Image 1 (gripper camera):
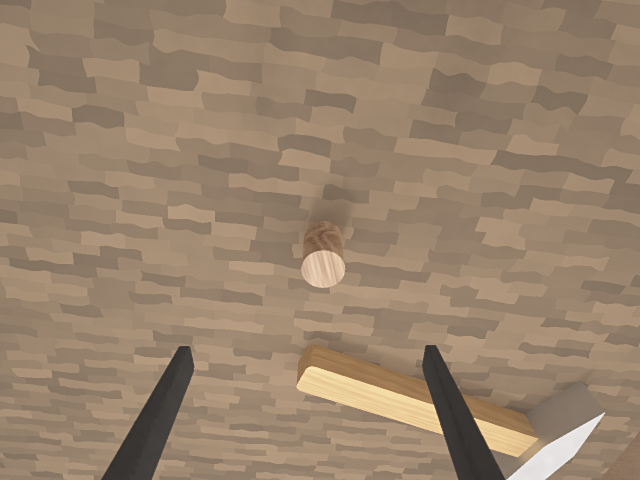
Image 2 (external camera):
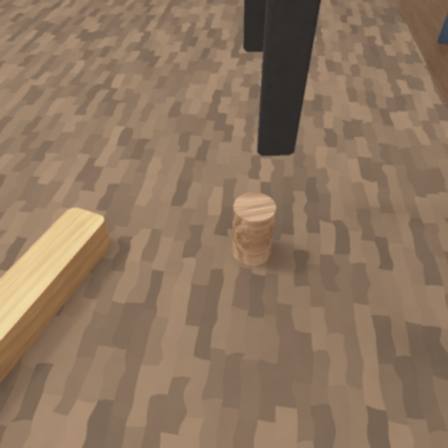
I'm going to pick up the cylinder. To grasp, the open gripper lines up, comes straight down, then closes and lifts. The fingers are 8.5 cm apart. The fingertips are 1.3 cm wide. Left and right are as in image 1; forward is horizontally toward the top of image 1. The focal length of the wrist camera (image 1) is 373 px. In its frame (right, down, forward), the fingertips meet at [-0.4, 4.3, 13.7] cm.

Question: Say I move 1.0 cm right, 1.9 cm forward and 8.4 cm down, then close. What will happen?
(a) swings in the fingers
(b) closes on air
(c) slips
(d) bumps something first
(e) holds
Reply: b

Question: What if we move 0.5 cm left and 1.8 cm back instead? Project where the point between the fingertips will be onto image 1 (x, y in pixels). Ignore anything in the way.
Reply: [295, 390]

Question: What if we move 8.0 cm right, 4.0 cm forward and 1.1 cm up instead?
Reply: [579, 281]
